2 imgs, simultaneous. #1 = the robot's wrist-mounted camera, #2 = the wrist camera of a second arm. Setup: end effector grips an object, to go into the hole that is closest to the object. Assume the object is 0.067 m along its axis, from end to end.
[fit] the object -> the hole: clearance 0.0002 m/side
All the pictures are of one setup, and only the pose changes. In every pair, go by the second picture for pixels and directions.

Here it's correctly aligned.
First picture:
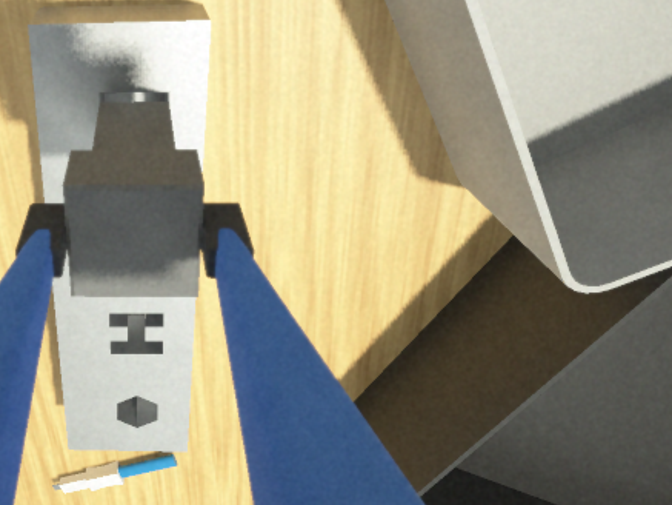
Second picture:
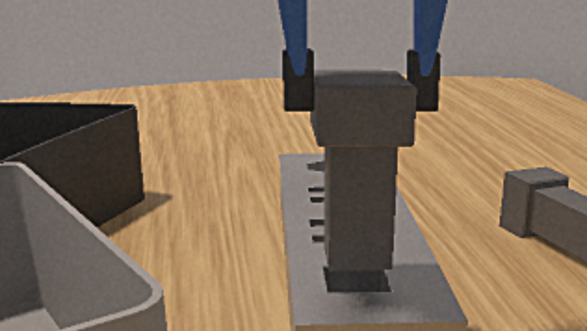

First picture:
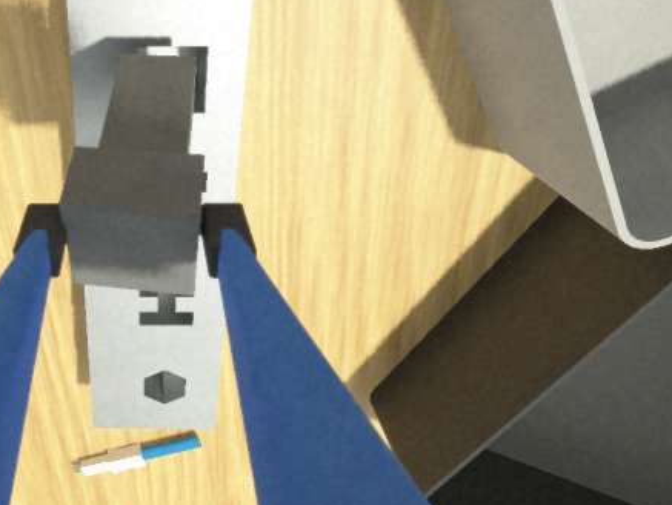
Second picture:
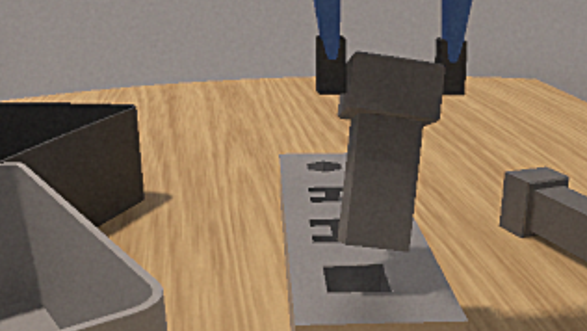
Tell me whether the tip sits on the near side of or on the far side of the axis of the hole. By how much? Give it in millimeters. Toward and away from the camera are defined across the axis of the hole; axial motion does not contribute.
Near side, 2 mm

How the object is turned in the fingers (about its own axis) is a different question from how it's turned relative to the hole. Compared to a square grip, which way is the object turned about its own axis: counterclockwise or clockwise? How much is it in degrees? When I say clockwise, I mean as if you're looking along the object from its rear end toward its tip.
Counterclockwise, 1 degree

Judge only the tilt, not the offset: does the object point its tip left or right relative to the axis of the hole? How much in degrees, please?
Left, 5 degrees

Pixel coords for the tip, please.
(371, 246)

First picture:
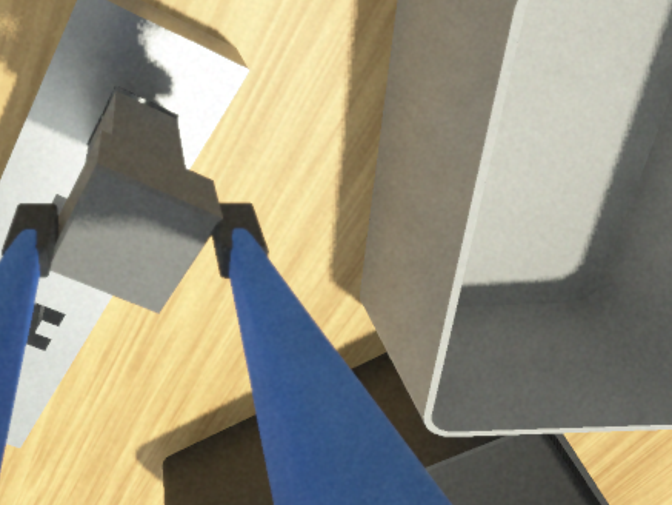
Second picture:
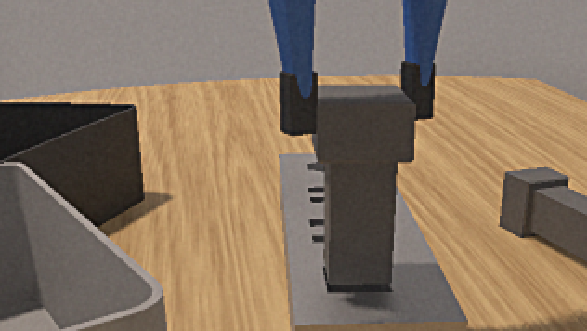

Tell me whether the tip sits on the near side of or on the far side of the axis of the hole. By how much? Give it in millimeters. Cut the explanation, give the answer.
0 mm

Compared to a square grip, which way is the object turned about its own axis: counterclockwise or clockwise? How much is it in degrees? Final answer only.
Clockwise, 27 degrees

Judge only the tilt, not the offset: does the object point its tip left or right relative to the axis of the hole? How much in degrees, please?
0 degrees

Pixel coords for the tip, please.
(356, 270)

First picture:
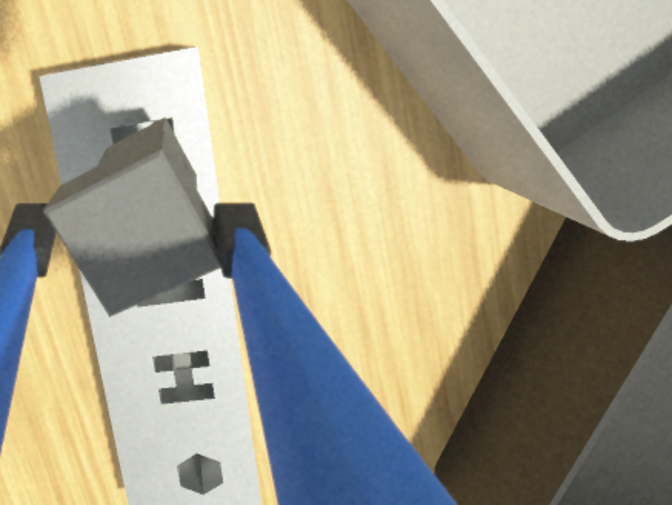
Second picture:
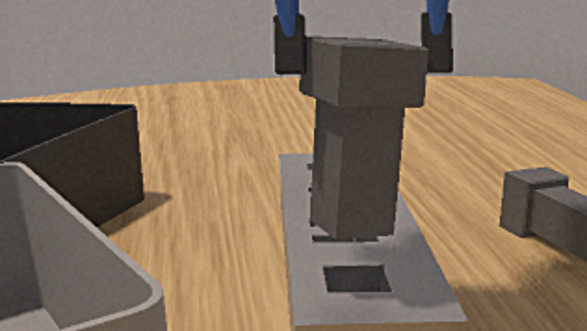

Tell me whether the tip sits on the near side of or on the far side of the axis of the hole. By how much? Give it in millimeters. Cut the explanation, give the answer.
Near side, 1 mm

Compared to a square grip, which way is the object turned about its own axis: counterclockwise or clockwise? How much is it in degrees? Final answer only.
Counterclockwise, 29 degrees

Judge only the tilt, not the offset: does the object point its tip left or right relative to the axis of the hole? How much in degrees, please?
Left, 3 degrees

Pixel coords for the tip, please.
(350, 227)
